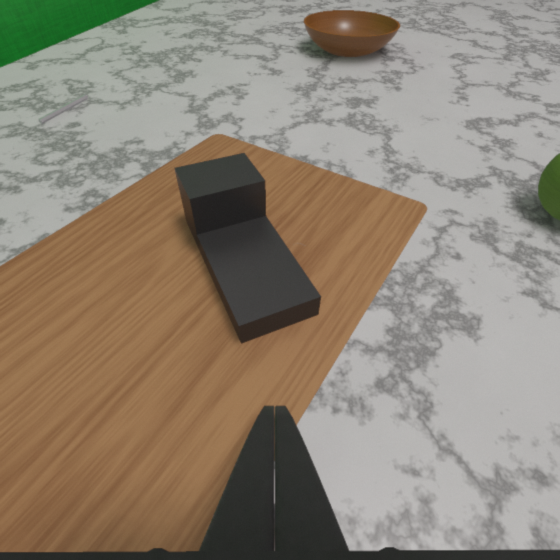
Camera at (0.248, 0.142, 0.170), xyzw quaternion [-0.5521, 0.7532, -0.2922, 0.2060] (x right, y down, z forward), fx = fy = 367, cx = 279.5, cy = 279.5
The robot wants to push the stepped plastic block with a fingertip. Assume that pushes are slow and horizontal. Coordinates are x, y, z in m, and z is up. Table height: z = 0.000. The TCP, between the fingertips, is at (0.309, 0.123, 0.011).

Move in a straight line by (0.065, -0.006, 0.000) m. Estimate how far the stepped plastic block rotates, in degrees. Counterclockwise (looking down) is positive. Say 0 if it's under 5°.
0
